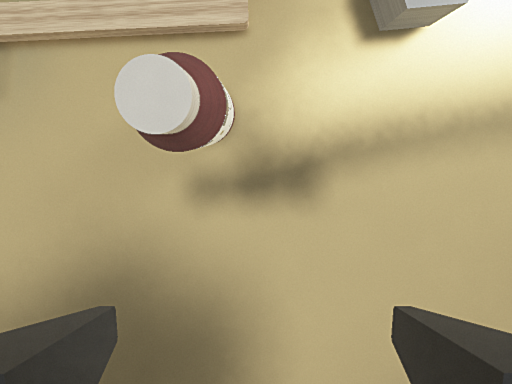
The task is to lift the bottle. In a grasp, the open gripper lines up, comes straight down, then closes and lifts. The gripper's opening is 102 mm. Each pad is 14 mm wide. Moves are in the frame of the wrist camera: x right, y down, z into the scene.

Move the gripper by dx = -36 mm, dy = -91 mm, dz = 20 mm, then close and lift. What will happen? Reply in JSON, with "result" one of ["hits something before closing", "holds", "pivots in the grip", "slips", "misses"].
{"result": "holds"}

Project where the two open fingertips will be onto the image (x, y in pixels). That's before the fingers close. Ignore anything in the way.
(51, 91) and (289, 92)

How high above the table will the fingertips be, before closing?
96 mm

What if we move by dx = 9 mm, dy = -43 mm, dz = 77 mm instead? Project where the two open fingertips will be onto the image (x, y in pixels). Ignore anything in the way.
(185, 202) and (356, 202)

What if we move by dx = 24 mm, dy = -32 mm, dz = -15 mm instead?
(170, 242) and (482, 242)
